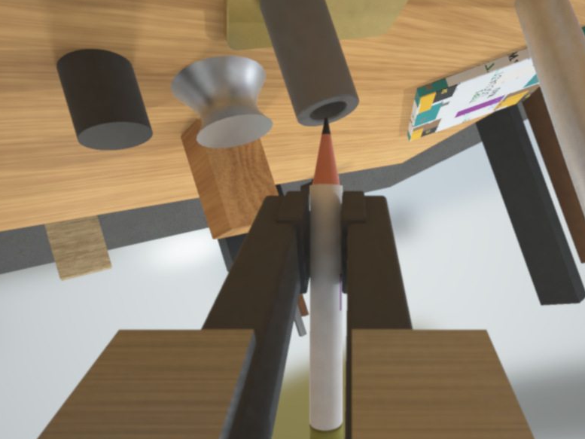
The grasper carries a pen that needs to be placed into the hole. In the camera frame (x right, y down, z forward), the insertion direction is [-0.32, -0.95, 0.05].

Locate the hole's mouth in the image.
(328, 112)

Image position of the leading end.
(326, 118)

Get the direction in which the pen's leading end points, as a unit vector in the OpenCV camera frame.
[0.00, -1.00, 0.01]

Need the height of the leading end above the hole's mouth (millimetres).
1.2 mm

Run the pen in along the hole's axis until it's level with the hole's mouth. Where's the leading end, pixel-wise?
(325, 114)

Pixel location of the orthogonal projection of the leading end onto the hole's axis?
(330, 115)

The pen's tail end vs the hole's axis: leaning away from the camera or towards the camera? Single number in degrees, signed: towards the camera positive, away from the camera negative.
-2

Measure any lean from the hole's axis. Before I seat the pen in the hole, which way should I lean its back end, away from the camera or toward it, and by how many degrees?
Toward the camera, by 2 degrees.

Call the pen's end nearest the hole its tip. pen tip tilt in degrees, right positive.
19

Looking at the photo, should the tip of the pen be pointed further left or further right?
It should be pointed further left.
